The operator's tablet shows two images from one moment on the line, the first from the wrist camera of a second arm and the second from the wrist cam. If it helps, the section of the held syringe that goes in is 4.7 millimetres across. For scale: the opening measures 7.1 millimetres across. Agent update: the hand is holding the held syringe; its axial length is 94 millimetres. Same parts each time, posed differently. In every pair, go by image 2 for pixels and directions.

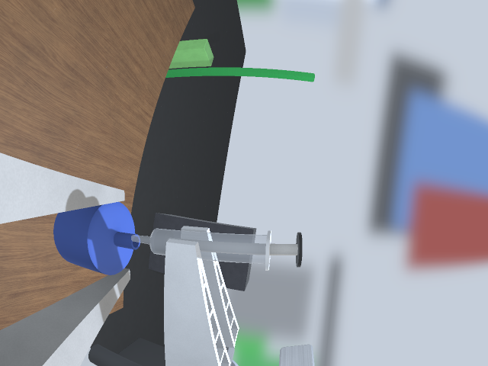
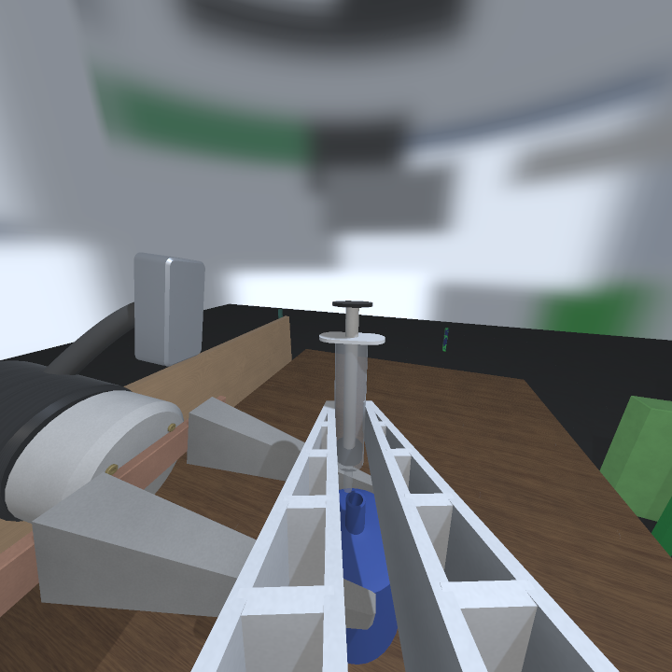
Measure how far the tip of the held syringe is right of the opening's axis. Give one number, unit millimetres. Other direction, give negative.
-4.0

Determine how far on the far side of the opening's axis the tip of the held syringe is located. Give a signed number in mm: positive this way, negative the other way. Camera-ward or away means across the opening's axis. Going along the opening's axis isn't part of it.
+3.9

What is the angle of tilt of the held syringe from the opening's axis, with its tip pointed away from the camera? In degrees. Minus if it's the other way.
0

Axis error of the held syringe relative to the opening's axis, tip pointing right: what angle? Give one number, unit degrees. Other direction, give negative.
0
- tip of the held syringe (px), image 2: [347, 489]
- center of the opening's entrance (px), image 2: [355, 499]
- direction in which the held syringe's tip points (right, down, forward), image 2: [-0.01, 0.98, 0.18]
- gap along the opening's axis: 1.1 mm

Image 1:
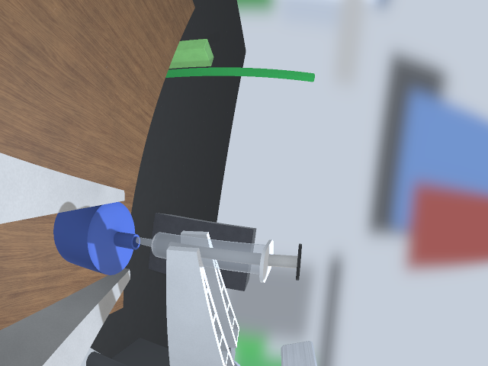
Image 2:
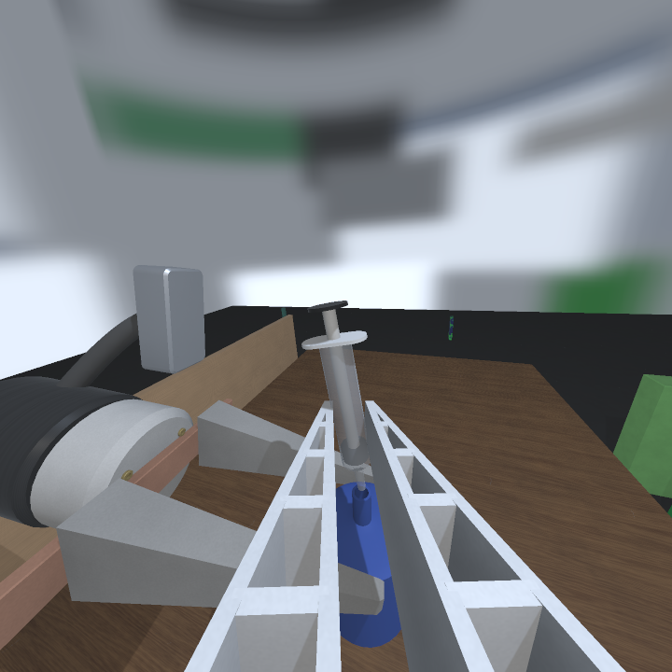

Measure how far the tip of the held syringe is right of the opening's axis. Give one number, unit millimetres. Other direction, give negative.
+0.3

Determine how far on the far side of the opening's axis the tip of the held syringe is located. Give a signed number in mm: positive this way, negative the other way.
+1.3

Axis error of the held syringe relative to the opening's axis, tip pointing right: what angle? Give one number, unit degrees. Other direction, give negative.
+7
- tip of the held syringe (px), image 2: [361, 487]
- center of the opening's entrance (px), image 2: [361, 492]
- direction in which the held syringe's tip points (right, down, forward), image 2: [0.18, 0.97, 0.19]
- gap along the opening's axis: 1.5 mm

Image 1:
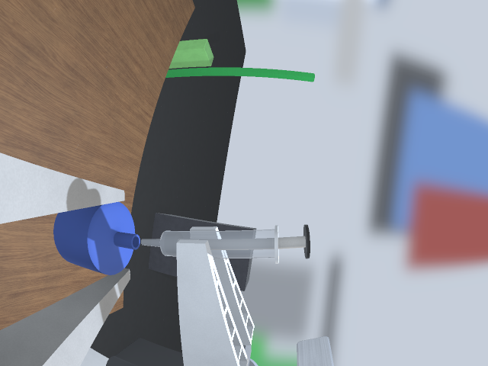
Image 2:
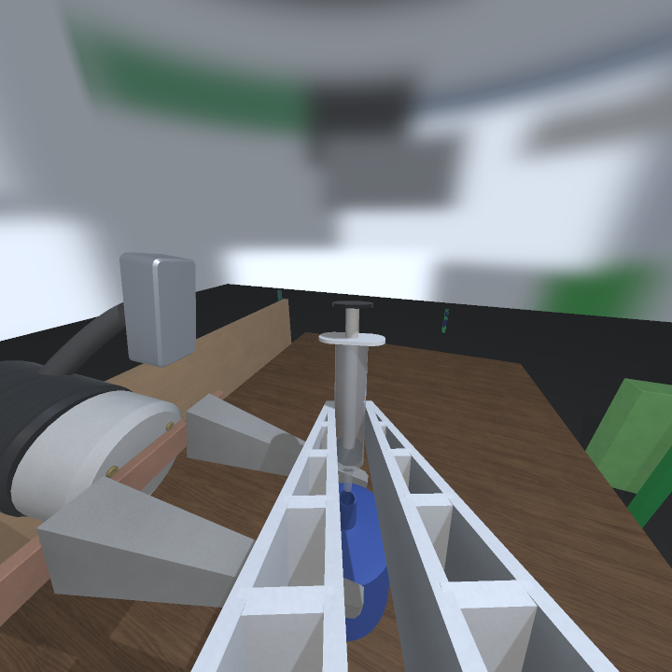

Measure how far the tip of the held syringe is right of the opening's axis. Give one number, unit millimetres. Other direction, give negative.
-0.1

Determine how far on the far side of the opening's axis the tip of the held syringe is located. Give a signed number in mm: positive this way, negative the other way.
+0.7

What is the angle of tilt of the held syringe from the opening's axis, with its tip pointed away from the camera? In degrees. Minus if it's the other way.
-4

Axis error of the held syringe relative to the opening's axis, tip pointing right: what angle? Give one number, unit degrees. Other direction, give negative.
0
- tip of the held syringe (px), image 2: [347, 488]
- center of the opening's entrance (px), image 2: [347, 498]
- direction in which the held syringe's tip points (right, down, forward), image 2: [-0.01, 0.98, 0.20]
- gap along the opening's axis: 5.4 mm
